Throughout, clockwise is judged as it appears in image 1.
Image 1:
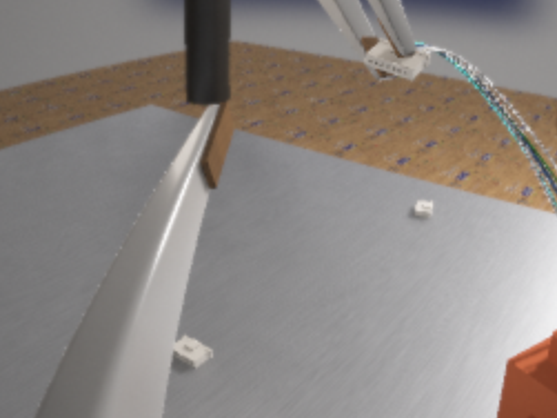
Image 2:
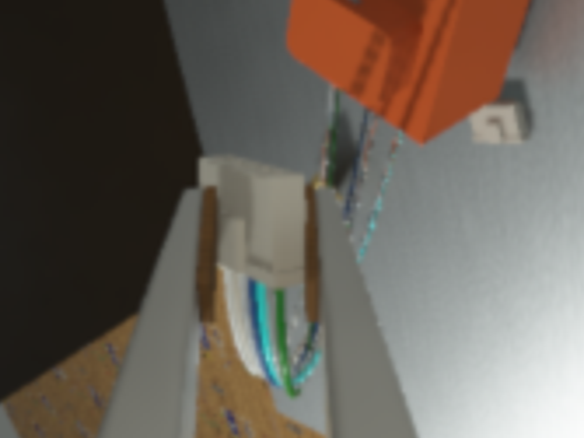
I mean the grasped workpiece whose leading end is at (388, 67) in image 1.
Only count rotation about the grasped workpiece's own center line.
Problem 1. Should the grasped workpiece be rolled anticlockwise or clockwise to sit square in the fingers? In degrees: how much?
clockwise, 31°
